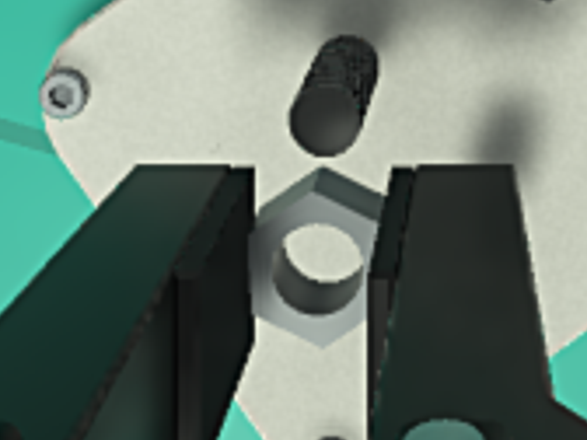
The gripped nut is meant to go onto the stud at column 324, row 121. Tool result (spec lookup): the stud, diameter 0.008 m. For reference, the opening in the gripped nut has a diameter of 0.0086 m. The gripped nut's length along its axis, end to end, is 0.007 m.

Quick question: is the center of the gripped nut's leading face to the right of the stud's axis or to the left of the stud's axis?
right
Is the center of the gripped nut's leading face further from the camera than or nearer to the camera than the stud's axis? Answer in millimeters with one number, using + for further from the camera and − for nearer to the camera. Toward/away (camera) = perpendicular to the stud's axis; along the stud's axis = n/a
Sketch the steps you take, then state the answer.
Leading end at [327, 238], stud at [324, 121]
Gap along the axis ≈ 6.0 mm
Pushed straight on, it lands at [335, 212]
Its miss has a component of 82.4 px further from the camera
Scale that way ≈ 9.61 px/mm
Offset = 82.4 / 9.61 = 8.6 mm
=> 8.6
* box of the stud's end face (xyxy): [288, 84, 361, 157]
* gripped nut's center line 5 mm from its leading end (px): [320, 261]
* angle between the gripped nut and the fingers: 0°
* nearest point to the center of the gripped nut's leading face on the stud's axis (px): [316, 142]
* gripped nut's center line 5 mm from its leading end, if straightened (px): [320, 261]
